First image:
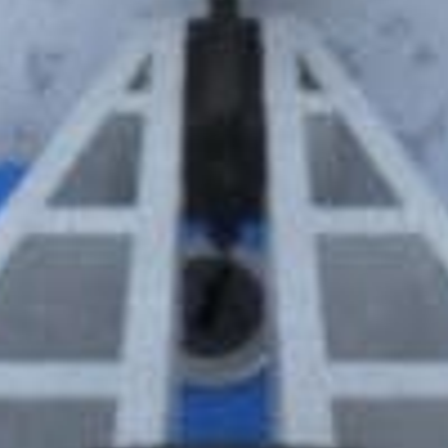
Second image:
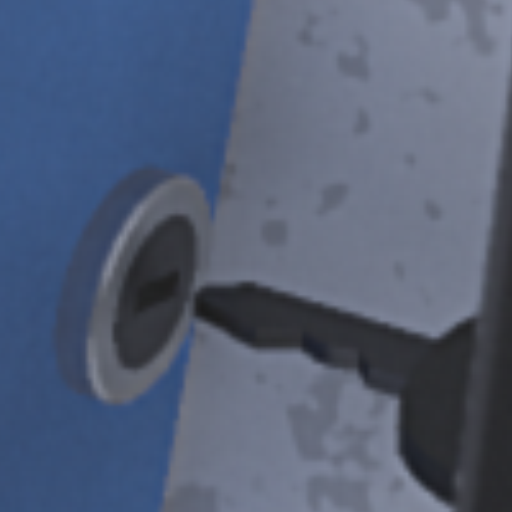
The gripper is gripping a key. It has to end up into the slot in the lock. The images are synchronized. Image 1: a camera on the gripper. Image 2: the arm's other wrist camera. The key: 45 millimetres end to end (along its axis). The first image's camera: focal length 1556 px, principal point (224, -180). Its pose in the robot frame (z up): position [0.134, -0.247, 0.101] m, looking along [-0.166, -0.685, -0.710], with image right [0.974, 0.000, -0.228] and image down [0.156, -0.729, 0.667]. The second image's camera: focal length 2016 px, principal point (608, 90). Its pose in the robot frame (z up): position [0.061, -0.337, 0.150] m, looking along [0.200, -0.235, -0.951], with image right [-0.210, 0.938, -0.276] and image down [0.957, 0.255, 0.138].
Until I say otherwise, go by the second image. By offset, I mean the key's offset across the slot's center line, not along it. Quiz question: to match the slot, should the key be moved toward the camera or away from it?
Toward it

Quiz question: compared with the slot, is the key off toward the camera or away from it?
Away from it

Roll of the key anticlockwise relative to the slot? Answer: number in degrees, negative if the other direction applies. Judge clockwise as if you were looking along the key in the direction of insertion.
13

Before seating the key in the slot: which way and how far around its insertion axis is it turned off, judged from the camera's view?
counterclockwise 13°
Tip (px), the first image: (224, 270)
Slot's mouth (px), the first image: (208, 305)
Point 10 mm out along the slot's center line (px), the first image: (208, 255)
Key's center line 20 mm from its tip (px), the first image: (224, 164)
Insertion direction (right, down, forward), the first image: [0.00, 0.73, 0.68]
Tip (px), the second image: (198, 299)
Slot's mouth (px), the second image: (156, 291)
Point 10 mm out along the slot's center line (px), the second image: (276, 329)
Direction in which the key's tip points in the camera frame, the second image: [-0.94, -0.25, 0.24]
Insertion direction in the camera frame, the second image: [-0.94, -0.25, 0.24]
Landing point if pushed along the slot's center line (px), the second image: (176, 292)
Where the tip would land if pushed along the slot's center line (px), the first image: (224, 279)

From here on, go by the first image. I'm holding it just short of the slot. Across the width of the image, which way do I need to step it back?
To the left.

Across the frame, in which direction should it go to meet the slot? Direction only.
left
